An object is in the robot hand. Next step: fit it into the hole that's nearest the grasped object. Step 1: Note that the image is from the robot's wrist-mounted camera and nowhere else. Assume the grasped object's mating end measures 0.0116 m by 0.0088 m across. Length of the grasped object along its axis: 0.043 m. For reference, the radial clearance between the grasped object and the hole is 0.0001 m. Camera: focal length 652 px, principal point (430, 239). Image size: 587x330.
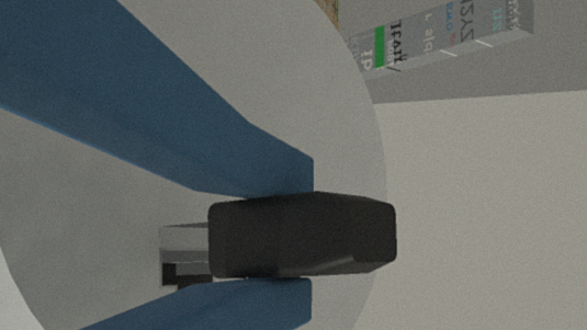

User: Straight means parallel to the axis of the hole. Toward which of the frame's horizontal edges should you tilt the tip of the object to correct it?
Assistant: Toward the top edge

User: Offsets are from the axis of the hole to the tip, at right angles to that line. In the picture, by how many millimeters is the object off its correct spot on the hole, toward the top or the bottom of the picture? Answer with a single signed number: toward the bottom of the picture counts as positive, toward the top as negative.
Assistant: -4.3 mm

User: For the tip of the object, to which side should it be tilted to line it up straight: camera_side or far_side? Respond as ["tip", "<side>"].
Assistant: ["tip", "far_side"]

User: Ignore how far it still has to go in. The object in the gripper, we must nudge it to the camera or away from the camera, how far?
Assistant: Away from the camera, 5.9 mm.

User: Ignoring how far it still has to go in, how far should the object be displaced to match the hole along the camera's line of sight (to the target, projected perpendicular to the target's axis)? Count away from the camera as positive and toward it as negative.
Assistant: +5.9 mm

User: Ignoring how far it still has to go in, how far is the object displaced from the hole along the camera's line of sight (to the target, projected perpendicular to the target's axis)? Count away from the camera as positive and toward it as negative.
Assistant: -5.9 mm
